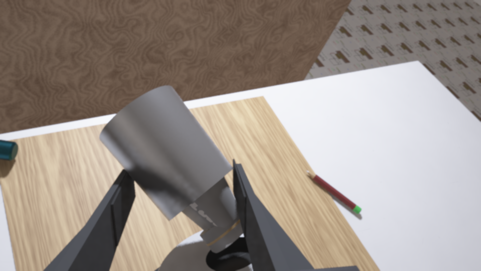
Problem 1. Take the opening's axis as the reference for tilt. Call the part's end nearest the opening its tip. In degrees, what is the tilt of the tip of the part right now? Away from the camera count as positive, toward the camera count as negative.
-21°
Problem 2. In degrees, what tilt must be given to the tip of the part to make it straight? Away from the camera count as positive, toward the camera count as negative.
+21°
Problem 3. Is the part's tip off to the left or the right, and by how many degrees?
The right, 25°
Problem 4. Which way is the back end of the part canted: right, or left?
It's canted left.
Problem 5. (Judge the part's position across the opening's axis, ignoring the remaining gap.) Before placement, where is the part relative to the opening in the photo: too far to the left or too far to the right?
It's too far to the right.
